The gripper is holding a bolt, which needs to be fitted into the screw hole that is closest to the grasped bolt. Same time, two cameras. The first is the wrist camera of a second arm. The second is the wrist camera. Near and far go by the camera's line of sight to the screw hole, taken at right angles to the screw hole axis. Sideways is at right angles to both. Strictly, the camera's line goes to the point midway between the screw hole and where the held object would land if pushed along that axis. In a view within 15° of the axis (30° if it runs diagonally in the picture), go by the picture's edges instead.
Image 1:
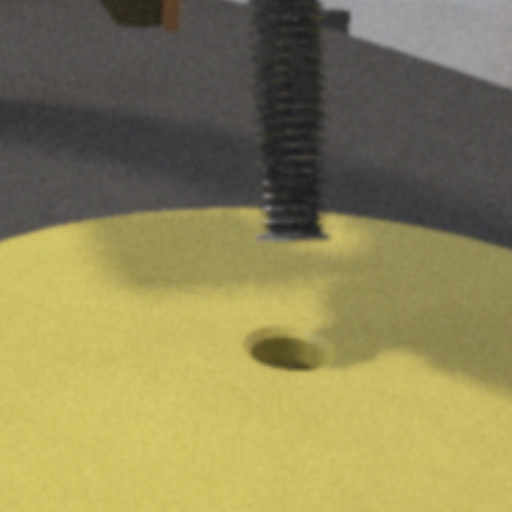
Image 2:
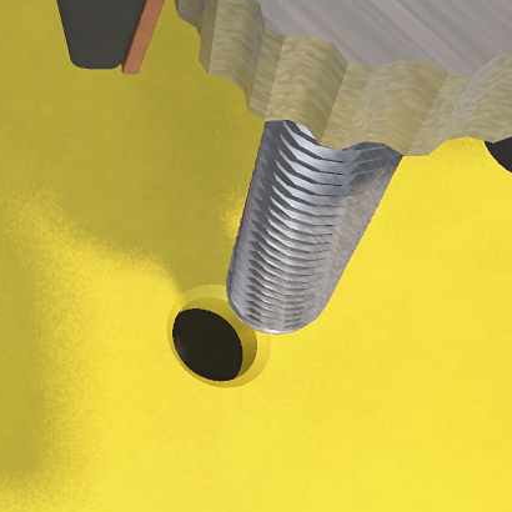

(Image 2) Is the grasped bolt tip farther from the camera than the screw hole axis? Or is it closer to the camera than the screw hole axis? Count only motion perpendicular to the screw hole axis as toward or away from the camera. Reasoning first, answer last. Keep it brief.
Image 2: leading end at (275, 289), screw hole at (219, 335)
Image 1: leading end at (293, 240), screw hole at (289, 347)
Let g be the gap along the axis, d the offset away from image 2's camera, and s the offset downward in image 2
s ≈ -0.1 mm
In image 2 it looks 8.4 mm out along the axis: 0.54 g + 0.84 d = 8.4
In image 1 it looks 16.2 mm out along the axis: 0.88 g - 0.24 d - 0.4 s = 16.2
Solving: g = 17.9 mm, d = -1.5 mm
=> Closer
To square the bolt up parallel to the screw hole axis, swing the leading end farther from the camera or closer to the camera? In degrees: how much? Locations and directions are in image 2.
17° closer
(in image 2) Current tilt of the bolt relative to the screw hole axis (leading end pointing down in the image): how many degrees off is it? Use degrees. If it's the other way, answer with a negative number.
+12
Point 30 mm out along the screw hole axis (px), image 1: (309, 167)
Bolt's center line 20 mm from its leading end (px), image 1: (289, 110)
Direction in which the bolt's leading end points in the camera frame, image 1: [0.03, 0.99, 0.15]
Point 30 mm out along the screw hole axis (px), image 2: (341, 239)
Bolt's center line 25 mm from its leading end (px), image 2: (312, 191)
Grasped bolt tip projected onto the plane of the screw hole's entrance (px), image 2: (211, 340)
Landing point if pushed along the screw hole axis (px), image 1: (282, 344)
